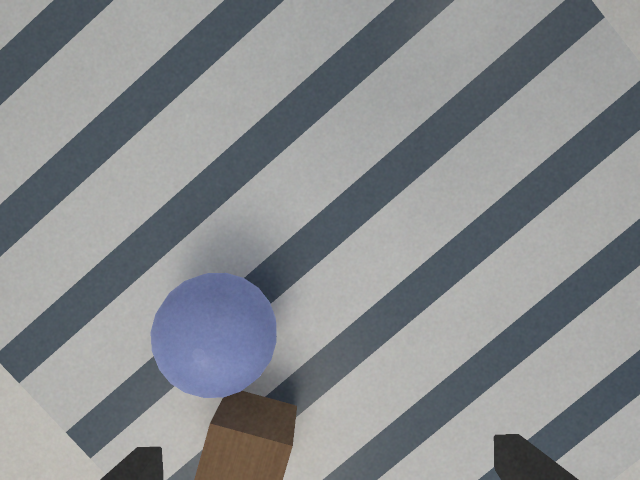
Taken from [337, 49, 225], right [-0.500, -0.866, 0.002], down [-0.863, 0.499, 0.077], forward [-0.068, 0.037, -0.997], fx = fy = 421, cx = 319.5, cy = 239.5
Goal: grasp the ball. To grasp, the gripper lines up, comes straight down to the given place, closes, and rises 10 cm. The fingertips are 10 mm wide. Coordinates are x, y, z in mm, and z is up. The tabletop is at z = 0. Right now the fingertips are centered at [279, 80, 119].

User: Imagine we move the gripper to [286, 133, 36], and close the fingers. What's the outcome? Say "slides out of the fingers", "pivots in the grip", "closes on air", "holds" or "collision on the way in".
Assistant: slides out of the fingers
